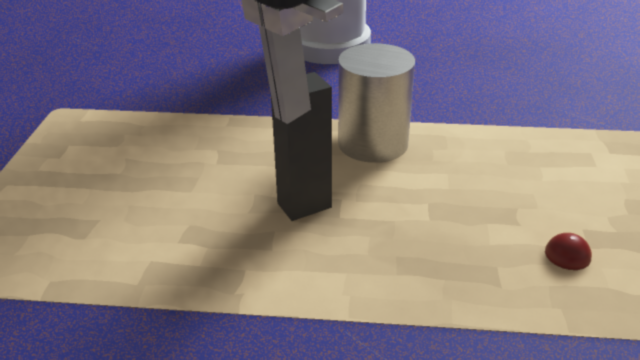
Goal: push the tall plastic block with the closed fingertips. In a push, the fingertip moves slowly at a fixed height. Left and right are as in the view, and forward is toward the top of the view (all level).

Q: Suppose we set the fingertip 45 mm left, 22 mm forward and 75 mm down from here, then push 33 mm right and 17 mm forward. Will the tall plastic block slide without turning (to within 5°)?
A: No.
